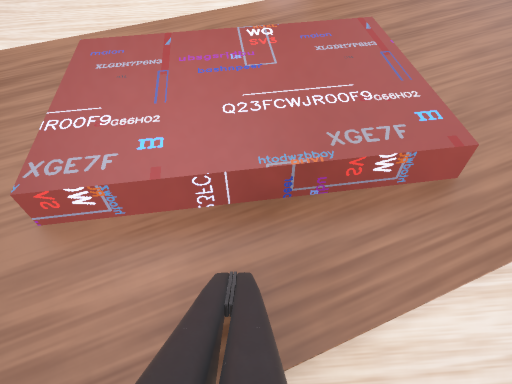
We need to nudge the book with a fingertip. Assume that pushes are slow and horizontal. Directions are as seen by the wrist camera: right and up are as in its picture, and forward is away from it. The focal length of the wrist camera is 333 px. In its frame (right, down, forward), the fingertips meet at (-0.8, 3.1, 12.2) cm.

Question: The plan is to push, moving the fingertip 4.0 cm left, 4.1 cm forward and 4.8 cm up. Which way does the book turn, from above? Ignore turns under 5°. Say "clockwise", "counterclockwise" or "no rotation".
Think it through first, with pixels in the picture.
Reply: The push goes from (233, 276) to (158, 158).
In the picture, it goes mostly up.
The center of mass is at (241, 98). Projected to the push's height, it's at (241, 106).
The push's line passes left of the center of mass.
Pushing up, left of the center of mass, turns it clockwise.
Answer: clockwise
